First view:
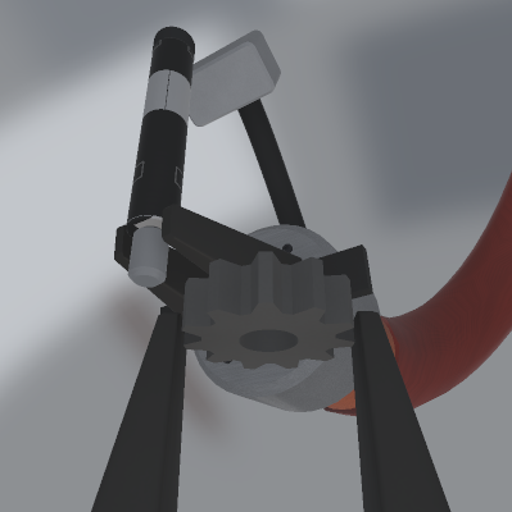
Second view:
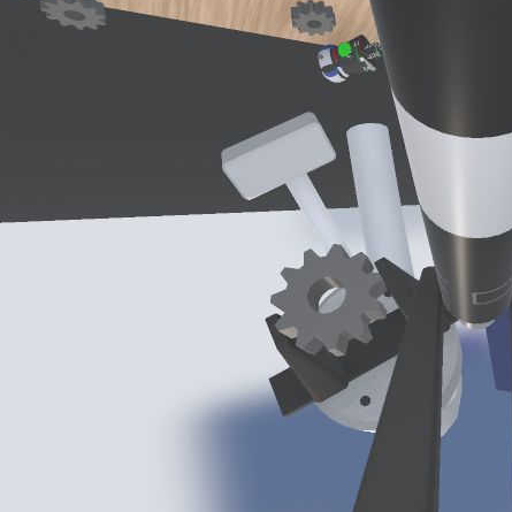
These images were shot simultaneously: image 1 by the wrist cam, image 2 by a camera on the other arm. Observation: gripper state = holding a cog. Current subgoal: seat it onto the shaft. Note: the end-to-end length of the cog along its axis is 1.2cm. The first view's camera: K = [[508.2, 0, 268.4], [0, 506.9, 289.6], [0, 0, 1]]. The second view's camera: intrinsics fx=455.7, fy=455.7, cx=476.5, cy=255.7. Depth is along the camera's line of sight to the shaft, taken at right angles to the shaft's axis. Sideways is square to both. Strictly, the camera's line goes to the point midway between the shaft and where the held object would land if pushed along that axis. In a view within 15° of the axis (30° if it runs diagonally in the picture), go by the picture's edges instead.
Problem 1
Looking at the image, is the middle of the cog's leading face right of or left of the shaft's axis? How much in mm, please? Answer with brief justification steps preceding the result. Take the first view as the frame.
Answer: Leading end at (268, 295), shaft at (146, 281)
Gap along the axis ≈ 26.4 mm
Pushed straight on, it lands at (266, 207)
Its miss has a component of 114.2 px right
Scale that way ≈ 3.44 px/mm
Offset = 114.2 / 3.44 = 33.2 mm
Final answer: right, 33.2 mm

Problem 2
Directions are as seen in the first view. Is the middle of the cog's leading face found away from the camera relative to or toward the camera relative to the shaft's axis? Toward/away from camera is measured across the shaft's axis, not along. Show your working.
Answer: The first view: leading end at (268, 295), shaft at (146, 281)
The second view: leading end at (326, 294), shaft at (476, 310)
Let g be the gap along the axis, d the offset away from the first view's camera, and s the offset to the right in the first view
s ≈ 33.2 mm
In the first view it looks 0.0 mm out along the axis: 0.87 g + 0.49 d - 0.06 s = 0.0
In the second view it looks -53.0 mm across the axis (right is positive): 0.63 d - 0.78 s = -53.0
Solving: g = 26.5 mm, d = -43.0 mm
Final answer: toward

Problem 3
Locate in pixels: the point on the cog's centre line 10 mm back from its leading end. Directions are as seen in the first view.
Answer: (268, 334)

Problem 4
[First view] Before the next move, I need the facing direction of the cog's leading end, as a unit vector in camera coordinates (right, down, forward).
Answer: [-0.01, -0.89, 0.46]

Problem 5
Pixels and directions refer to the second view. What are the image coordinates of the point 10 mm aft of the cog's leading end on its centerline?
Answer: (335, 303)

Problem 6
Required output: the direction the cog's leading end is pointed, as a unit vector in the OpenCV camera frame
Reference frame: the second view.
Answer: [-0.02, -0.39, -0.92]

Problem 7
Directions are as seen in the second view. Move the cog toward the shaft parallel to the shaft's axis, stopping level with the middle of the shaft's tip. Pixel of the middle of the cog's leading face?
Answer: (299, 268)

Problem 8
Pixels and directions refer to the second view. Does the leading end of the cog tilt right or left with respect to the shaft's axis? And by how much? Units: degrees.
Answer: 0°

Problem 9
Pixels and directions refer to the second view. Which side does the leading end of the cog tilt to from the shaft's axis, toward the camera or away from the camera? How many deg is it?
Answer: away, 2°

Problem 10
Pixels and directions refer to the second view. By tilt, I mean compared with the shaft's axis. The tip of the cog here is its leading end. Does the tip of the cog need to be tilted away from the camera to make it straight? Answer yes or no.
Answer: no
